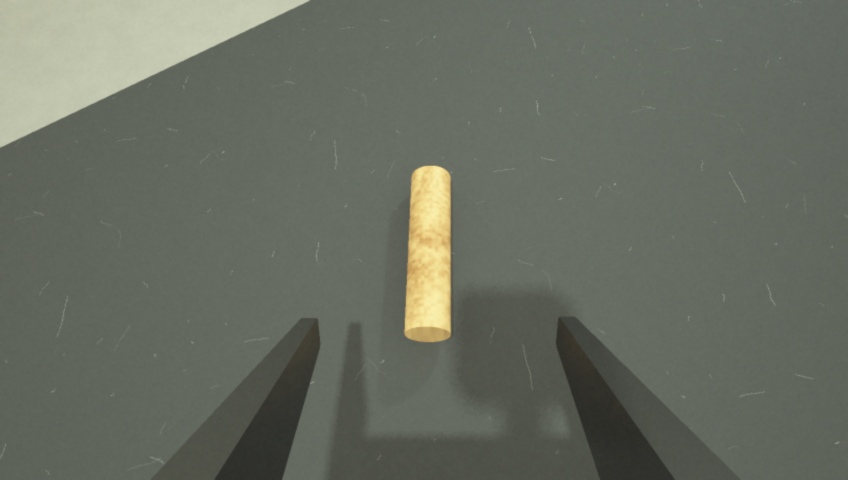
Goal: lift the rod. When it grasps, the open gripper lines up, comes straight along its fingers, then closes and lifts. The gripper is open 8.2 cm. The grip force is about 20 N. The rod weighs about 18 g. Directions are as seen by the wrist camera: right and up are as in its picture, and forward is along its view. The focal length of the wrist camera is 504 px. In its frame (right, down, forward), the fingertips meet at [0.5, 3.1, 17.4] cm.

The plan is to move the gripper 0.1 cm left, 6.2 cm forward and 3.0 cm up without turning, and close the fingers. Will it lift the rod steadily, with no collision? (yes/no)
no
